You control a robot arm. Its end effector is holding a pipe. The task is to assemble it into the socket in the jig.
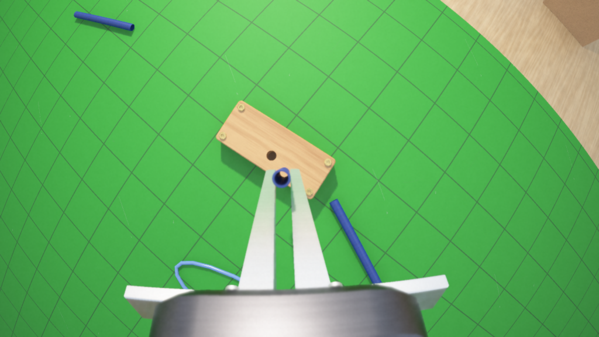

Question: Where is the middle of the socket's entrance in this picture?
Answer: (271, 155)

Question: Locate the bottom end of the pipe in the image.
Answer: (284, 172)

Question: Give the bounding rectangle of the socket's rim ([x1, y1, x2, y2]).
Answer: [266, 150, 276, 160]

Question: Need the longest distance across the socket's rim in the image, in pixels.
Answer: 10

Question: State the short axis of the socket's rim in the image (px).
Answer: 10

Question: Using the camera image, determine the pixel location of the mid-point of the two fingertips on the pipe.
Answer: (282, 171)

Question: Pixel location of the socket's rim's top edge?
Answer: (271, 150)

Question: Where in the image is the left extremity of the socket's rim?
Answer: (266, 155)

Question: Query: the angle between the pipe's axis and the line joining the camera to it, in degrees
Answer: 2

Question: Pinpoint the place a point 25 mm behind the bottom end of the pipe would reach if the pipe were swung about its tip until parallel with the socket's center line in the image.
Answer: (282, 171)

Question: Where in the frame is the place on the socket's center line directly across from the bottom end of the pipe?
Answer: (268, 152)

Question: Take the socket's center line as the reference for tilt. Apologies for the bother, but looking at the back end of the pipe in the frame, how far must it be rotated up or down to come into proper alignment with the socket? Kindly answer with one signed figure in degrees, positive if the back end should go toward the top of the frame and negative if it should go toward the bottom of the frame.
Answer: +3°

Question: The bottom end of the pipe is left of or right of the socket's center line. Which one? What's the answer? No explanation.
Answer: right

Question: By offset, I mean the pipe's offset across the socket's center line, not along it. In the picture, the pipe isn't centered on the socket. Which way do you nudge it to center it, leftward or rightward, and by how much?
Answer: Leftward, 12.2 mm

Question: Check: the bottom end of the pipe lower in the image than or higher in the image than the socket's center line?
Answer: lower

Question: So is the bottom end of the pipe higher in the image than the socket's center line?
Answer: no

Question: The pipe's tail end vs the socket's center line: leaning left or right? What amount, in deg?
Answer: 3 degrees right
